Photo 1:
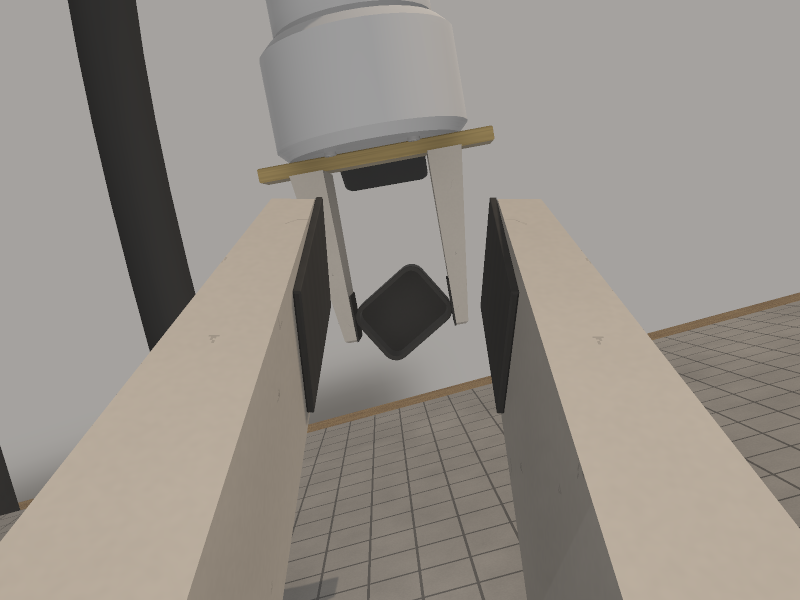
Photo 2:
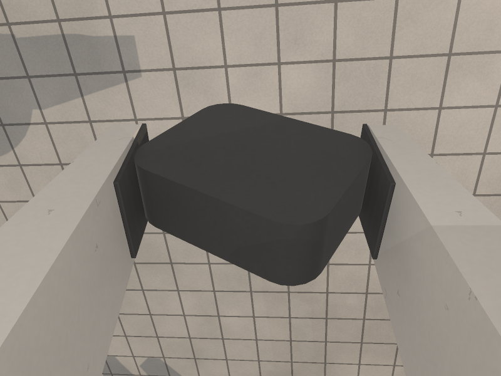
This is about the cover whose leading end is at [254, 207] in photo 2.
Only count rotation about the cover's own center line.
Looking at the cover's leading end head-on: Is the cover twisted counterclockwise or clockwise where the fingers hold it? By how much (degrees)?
32° counterclockwise
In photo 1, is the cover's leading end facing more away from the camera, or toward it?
toward
